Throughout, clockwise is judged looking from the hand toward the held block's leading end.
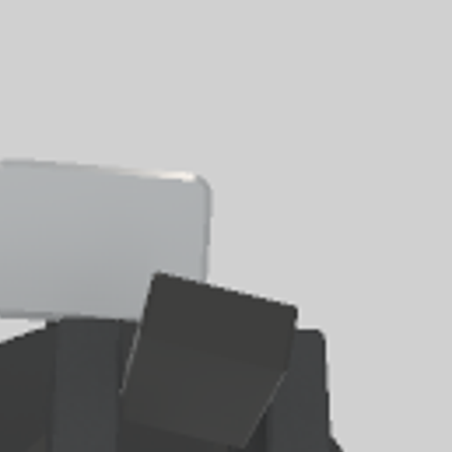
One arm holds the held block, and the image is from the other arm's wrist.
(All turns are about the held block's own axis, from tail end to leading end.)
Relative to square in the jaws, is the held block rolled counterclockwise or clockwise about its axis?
Counterclockwise
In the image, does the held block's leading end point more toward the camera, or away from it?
Toward
